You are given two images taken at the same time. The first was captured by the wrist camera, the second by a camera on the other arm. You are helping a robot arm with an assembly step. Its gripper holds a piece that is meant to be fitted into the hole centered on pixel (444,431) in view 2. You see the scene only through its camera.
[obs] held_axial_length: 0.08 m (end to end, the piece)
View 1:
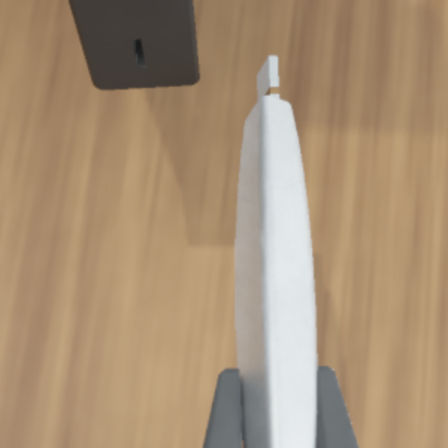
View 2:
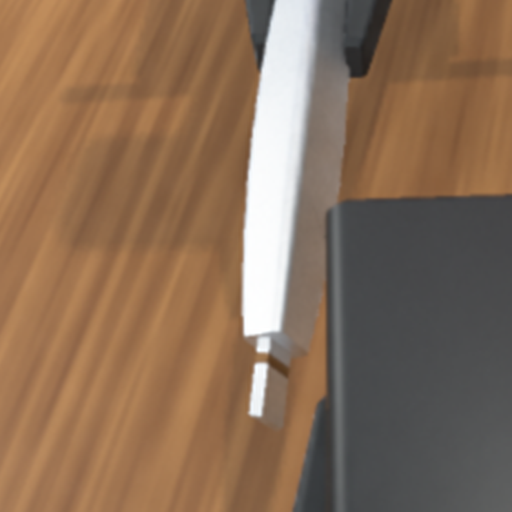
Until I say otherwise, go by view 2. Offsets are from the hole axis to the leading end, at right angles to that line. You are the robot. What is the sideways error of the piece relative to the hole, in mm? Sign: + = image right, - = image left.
-21.8 mm
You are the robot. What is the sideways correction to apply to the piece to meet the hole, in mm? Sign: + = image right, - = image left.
+21.8 mm
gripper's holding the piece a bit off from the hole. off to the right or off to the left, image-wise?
to the left
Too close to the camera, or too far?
Too far.
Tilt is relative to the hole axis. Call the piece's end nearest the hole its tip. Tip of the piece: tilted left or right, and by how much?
Left by 5°
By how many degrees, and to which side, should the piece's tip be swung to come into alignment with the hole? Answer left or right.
5 degrees, right
